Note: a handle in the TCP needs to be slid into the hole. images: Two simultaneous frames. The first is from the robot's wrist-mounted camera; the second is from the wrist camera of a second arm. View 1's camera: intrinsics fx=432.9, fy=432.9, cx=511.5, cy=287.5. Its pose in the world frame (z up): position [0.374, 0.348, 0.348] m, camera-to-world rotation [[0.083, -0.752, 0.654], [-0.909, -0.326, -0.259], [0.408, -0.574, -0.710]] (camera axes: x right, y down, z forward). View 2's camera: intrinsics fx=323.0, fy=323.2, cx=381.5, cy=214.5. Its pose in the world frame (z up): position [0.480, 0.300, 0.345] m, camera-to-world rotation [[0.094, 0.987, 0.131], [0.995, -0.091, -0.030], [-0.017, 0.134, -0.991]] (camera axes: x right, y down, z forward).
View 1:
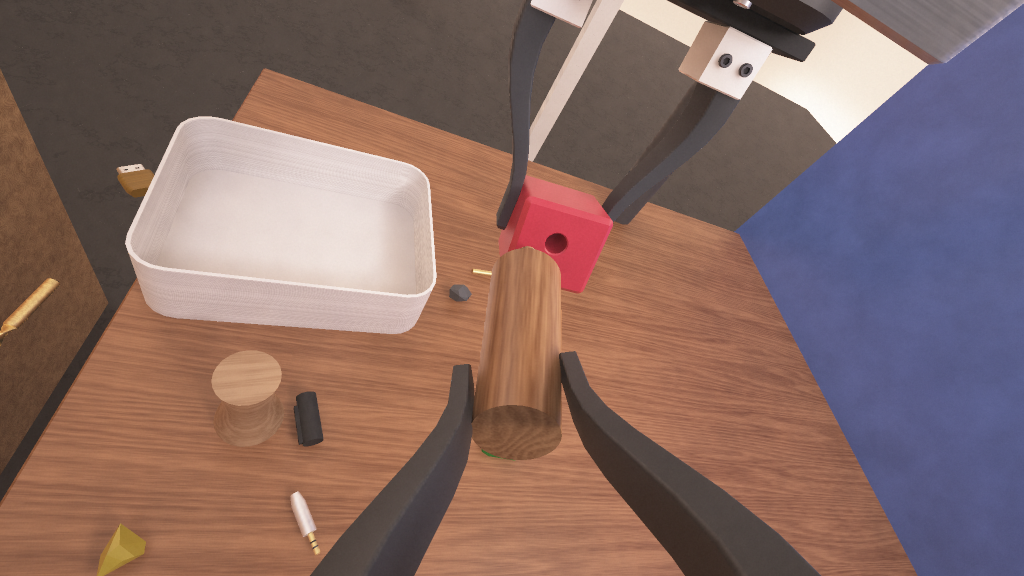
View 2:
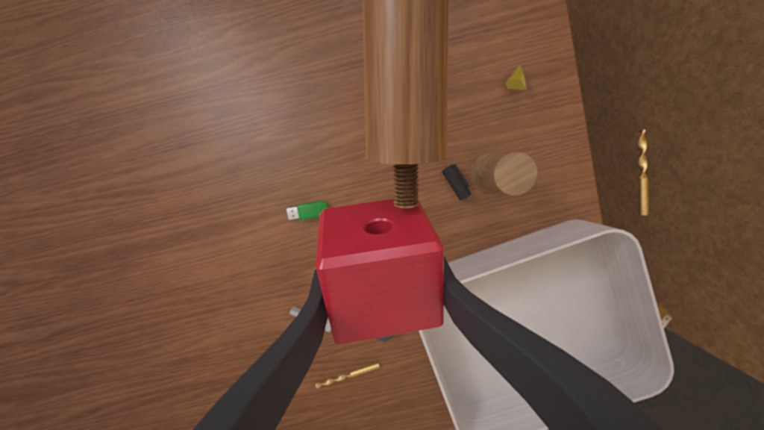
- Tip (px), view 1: (527, 254)
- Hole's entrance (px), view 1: (556, 244)
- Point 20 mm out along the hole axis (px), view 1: (565, 268)
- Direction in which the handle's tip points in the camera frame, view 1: [0.06, -0.60, 0.80]
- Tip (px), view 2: (405, 204)
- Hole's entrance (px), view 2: (378, 226)
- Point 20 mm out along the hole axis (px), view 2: (371, 163)
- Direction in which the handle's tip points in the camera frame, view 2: [0.03, 0.95, 0.33]
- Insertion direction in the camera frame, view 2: [0.09, 0.87, 0.48]
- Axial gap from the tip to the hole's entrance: 2.7 mm
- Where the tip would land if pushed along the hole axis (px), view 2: (406, 212)
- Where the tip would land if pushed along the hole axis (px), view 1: (526, 251)

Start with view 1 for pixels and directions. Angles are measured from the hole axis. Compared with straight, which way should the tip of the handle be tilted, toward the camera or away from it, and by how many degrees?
Away from the camera, 5°

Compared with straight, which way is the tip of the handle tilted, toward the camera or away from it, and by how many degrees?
Toward the camera, 5°

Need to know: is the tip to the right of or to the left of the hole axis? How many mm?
11.5 mm left

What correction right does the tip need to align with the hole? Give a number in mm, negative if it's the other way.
+11.5

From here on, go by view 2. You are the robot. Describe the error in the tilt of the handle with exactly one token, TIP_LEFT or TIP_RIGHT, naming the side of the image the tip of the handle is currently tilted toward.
TIP_LEFT

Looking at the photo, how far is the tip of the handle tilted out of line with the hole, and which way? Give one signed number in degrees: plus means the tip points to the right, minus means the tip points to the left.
-4°
